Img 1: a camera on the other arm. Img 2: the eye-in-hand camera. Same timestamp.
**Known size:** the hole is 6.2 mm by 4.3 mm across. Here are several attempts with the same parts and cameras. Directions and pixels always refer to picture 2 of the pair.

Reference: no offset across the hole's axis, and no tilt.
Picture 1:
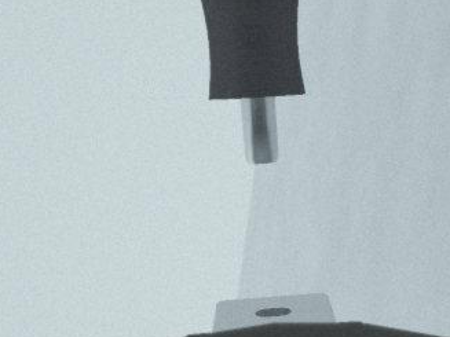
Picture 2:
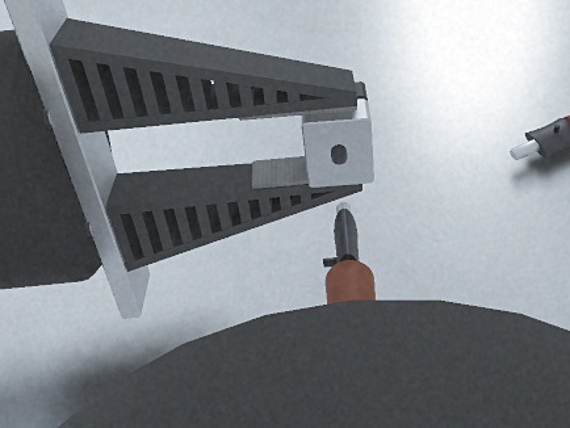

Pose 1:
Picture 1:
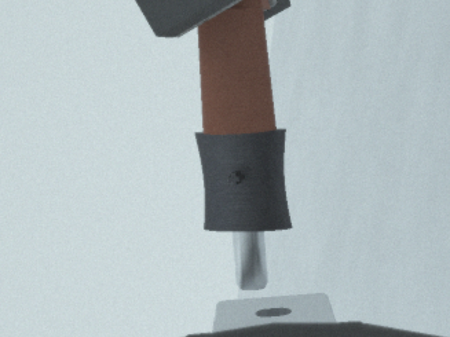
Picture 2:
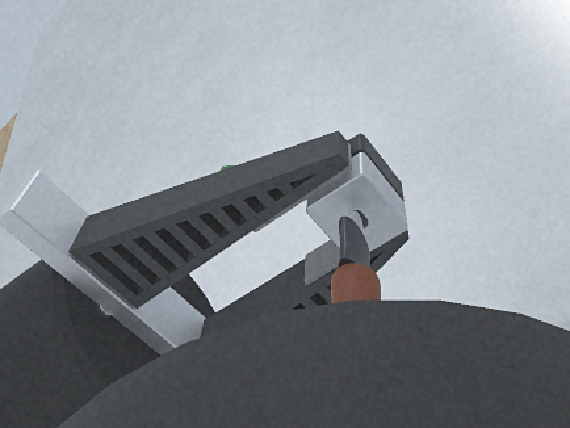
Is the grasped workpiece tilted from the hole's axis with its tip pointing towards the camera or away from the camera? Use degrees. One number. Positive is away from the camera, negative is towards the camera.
0
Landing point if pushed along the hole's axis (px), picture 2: [353, 208]
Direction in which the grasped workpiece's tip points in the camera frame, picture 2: [-0.04, -0.57, 0.82]

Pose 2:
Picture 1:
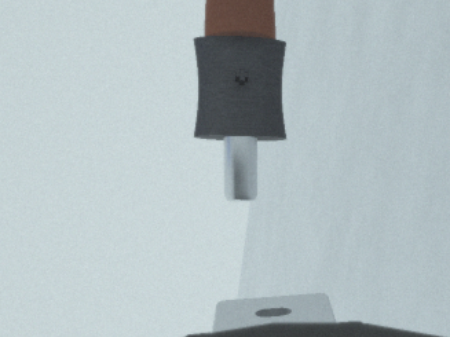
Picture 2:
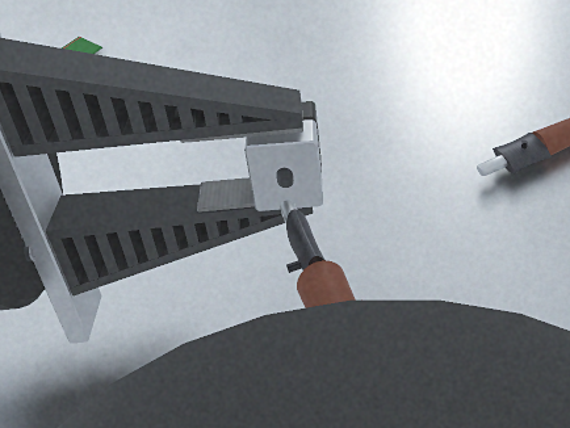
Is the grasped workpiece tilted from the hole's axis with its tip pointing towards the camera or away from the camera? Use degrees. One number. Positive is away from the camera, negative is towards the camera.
-2
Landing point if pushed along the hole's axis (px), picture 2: [288, 164]
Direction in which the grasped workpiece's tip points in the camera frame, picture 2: [-0.35, -0.63, 0.70]

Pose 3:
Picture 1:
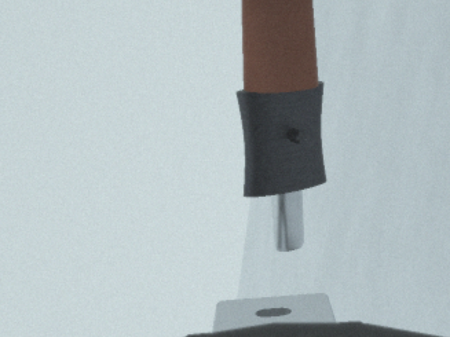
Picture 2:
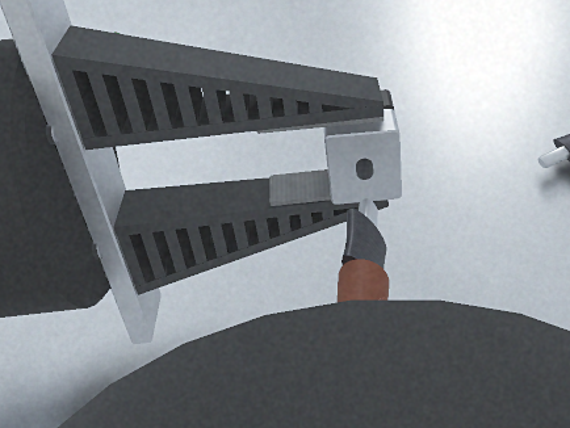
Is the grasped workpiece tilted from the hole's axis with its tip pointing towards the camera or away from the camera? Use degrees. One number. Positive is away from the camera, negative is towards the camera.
0
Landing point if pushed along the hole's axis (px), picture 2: [365, 180]
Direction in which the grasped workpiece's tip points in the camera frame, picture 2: [0.03, -0.64, 0.77]
